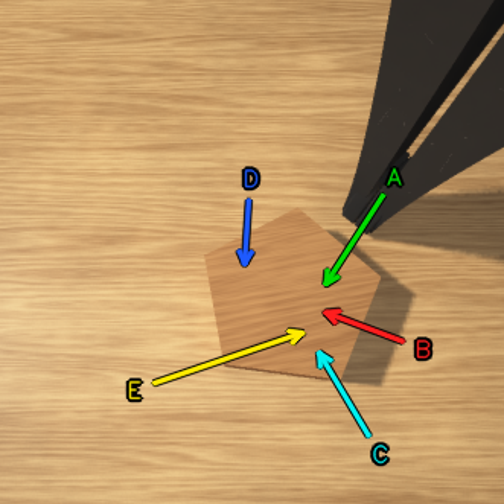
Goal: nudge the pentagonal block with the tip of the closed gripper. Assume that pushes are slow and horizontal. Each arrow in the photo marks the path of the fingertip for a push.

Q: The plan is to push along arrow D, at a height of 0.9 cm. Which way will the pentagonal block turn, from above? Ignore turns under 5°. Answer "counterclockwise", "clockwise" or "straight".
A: counterclockwise
